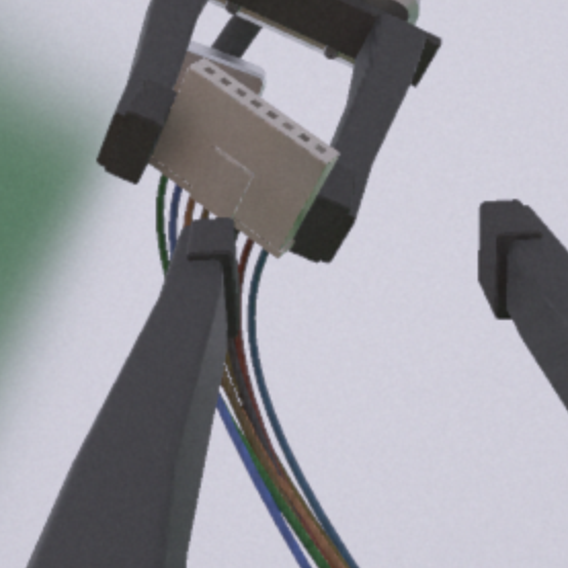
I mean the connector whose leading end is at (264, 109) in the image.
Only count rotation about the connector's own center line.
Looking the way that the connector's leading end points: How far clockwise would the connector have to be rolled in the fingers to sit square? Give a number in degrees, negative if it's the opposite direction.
21
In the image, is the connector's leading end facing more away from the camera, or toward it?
Toward
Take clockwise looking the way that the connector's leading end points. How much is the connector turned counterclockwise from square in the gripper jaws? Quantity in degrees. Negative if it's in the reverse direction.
21
